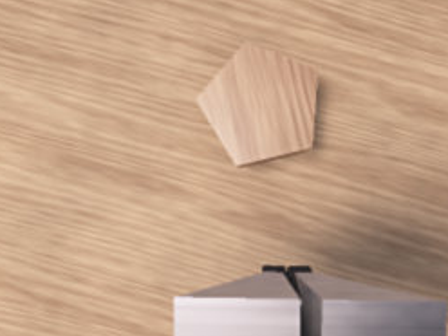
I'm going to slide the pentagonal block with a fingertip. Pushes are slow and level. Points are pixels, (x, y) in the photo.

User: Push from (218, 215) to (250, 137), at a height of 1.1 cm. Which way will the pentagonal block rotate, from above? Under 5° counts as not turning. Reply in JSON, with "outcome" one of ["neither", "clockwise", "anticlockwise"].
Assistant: {"outcome": "neither"}
